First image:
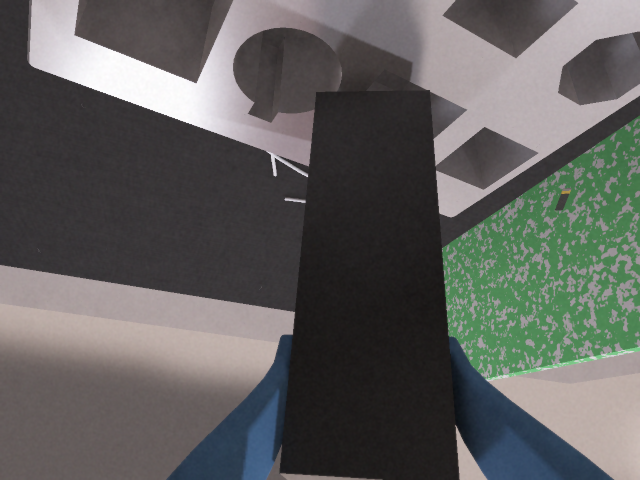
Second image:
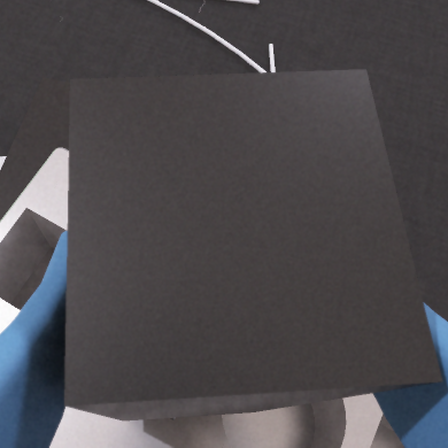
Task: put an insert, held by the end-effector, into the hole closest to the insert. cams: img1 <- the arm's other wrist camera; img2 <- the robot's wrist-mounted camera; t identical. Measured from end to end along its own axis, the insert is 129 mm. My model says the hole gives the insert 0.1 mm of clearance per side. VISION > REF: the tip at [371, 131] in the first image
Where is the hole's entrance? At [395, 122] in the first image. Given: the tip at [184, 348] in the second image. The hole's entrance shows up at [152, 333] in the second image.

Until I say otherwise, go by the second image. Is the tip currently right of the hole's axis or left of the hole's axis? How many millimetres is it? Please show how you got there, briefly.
Tip at [184, 348], hole at [152, 333]
Gap along the axis ≈ 11.5 mm
Pushed straight in, it lands at [183, 354]
Its miss has a component of 31.7 px right
Scale that way ≈ 2.83 px/mm
Offset = 31.7 / 2.83 = 11.2 mm
So: 11.2 mm right
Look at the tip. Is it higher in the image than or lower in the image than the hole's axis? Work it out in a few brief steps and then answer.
Tip at [184, 348], hole at [152, 333]
Gap along the axis ≈ 11.5 mm
Pushed straight in, it lands at [183, 354]
Its miss has a component of 20.8 px down in the image
Scale that way ≈ 2.92 px/mm
Offset = 20.8 / 2.92 = 7.1 mm
So: lower
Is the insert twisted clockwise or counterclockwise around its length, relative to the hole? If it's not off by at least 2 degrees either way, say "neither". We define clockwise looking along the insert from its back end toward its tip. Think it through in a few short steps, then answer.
Across its tip, its midline runs from [121, 352] to [245, 345]
Matched to the hole, that would run from [131, 316] to [239, 382]
So it's rolled about 34° counterclockwise
So: counterclockwise
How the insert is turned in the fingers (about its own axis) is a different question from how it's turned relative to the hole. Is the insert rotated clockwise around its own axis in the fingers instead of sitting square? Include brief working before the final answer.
Across its tip, its midline runs from [121, 352] to [245, 345]
Square in the fingers, that would run from [121, 349] to [246, 348]
So it's rolled about 3° counterclockwise
So: no
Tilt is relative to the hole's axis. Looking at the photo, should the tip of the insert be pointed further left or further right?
It should be pointed further right.
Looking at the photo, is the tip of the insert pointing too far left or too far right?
It's pointing too far left.
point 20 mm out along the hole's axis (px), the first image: [398, 159]
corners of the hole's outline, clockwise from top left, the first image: [384, 69], [467, 109], [404, 164], [329, 133]
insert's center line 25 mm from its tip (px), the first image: [371, 180]
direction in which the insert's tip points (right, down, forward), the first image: [0.06, -0.85, 0.52]
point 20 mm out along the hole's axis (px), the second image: [149, 321]
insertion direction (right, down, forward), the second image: [0.01, 0.45, 0.89]
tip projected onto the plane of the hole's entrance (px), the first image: [370, 110]
